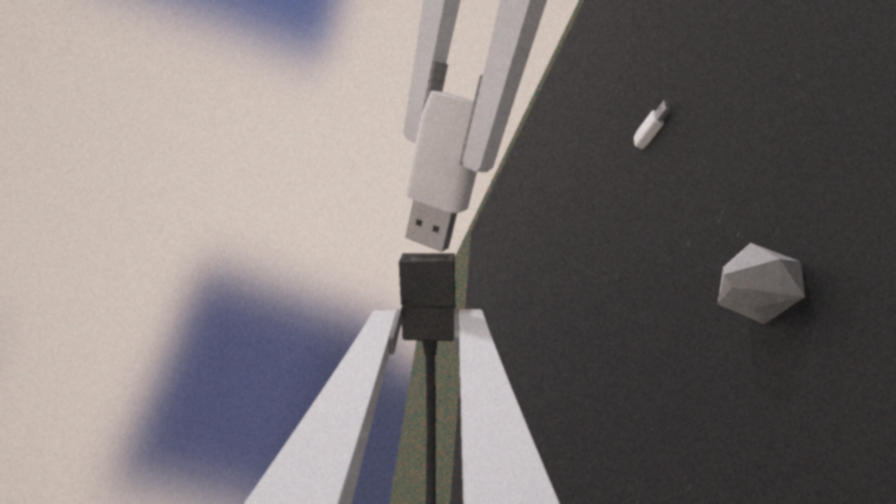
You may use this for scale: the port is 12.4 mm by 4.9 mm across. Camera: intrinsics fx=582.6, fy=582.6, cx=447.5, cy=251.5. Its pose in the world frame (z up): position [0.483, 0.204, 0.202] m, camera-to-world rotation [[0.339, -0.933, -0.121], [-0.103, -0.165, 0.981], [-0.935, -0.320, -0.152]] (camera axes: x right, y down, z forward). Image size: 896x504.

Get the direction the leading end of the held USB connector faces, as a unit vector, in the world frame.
[-0.97, 0.20, -0.13]
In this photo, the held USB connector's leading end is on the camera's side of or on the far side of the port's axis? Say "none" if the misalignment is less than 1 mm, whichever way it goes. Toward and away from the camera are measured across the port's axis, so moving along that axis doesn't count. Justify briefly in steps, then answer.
Leading end at [426, 243], port at [427, 257]
Gap along the axis ≈ 4.0 mm
Pushed straight in, it lands at [427, 257]
Its miss has a component of 0.1 px away from the camera
Scale that way ≈ 1.17 px/mm
Offset = 0.1 / 1.17 = 0.1 mm
Answer: none
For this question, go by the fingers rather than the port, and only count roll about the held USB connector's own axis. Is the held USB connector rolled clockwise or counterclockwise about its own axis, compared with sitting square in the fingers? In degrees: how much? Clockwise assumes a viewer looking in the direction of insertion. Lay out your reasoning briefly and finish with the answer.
Across its leading end, its midline runs from [408, 236] to [445, 250]
Square in the fingers, that would run from [414, 235] to [439, 252]
So it's rolled about 25° counterclockwise
Answer: counterclockwise, 25°
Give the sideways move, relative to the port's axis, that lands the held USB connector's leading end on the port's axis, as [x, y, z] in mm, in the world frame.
[0.0, -0.1, 0.0]
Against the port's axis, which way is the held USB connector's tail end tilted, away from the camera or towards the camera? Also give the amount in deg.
towards, 2°
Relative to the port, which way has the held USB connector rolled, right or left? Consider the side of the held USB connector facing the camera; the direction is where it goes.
left
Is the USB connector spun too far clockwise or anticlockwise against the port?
clockwise
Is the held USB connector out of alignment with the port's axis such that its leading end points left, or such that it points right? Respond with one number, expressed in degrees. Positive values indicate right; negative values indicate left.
-14
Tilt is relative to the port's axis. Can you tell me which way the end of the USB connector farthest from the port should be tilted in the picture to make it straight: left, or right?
Left
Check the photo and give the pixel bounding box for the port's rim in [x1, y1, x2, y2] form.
[404, 254, 449, 260]
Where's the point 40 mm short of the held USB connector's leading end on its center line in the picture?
[459, 99]
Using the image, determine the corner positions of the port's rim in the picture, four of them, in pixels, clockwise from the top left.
[406, 254], [449, 254], [448, 260], [404, 260]
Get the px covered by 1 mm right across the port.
3.6
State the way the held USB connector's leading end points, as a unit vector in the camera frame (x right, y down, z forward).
[-0.22, 0.92, 0.33]
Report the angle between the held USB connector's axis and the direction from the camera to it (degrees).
71°
